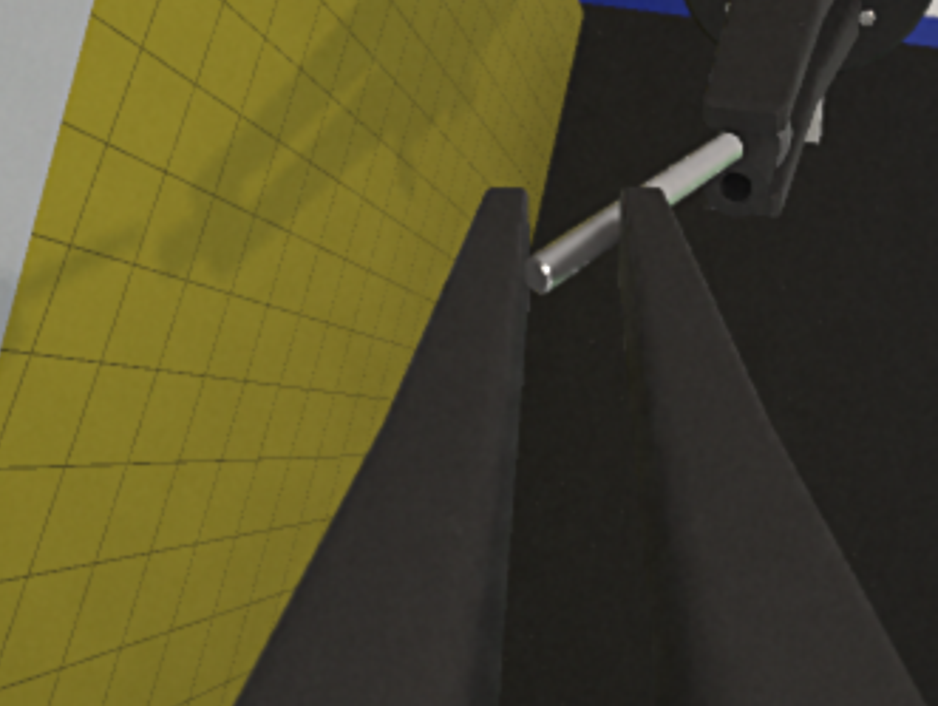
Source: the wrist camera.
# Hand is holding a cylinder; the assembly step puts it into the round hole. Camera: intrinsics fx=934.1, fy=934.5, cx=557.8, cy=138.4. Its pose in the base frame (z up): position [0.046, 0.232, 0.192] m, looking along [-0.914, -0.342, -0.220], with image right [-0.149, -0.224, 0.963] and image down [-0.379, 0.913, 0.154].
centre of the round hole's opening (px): (734, 188)
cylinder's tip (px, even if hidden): (730, 146)
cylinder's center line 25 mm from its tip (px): (658, 194)
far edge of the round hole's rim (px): (729, 201)
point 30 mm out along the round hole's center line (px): (707, 259)
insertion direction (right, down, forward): [0.32, -0.35, 0.88]
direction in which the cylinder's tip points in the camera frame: [0.62, -0.32, 0.72]
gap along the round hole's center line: 6 mm
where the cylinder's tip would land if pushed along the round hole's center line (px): (735, 135)
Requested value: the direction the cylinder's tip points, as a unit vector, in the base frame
[-0.63, -0.67, 0.39]
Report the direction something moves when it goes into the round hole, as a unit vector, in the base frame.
[-0.72, -0.70, 0.06]
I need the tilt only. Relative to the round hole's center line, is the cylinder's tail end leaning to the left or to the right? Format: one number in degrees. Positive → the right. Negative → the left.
-18
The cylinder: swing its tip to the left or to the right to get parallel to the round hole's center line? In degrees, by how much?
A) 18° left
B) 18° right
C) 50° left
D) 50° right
A
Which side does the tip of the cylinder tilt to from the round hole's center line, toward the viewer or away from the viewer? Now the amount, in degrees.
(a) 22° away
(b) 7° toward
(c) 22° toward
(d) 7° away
b
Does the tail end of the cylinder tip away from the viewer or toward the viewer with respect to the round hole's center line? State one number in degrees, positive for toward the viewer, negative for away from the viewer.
-7
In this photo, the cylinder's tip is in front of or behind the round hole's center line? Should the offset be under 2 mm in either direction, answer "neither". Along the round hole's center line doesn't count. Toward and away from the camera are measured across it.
in front
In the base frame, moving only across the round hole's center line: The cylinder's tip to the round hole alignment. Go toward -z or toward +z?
+z
